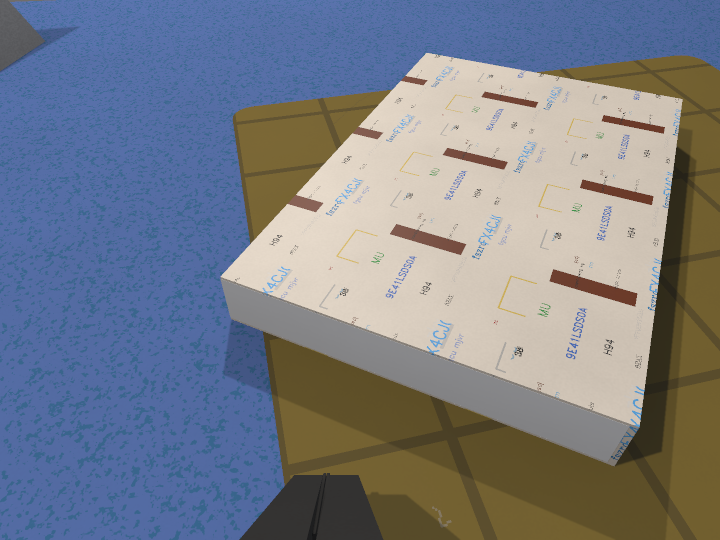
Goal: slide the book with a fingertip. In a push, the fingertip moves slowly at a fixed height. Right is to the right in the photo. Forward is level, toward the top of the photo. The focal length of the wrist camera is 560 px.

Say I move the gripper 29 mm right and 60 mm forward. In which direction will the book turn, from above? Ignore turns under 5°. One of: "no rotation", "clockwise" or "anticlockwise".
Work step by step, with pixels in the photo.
The push goes from [326, 496] to [424, 313].
In the photo, it goes mostly up.
The center of mass is at [490, 192]. Projected to the push's height, it's at [491, 185].
The push's line passes through the center of mass.
Pushing up, through the center of mass, slides it with almost no turn.
Answer: no rotation
